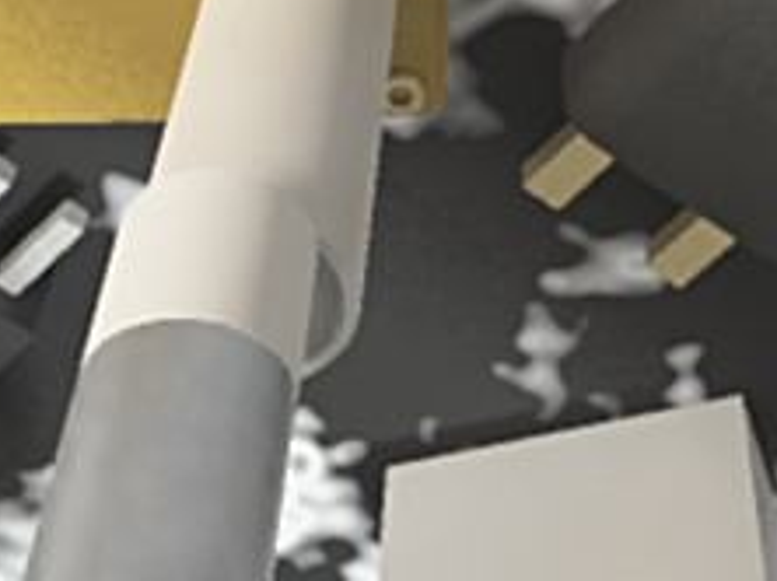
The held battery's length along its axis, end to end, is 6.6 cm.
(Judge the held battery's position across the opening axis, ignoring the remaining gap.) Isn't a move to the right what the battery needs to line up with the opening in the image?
Yes

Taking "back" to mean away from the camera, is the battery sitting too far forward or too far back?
too far forward

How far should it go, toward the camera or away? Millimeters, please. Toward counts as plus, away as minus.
-8.7 mm

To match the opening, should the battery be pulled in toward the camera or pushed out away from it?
Pushed out
